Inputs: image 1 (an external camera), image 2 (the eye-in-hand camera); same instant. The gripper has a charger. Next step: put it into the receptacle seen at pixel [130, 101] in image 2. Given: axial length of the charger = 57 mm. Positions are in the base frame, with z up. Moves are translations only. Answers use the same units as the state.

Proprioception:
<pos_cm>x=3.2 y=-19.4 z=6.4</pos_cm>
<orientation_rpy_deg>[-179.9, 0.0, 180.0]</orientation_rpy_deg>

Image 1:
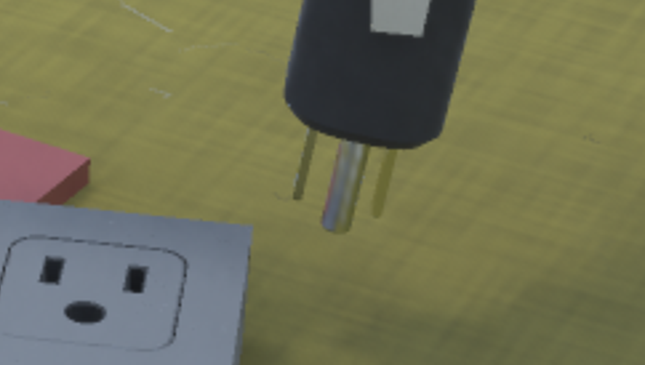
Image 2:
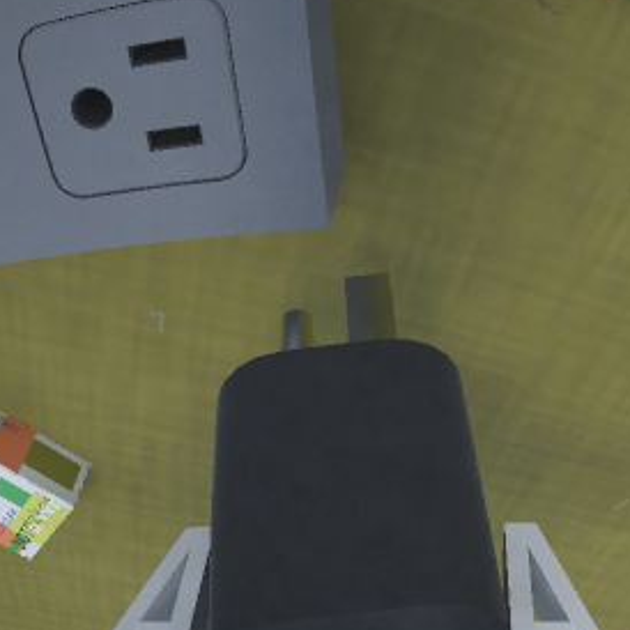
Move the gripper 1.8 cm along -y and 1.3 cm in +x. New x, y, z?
x=4.5 y=-21.2 z=6.4
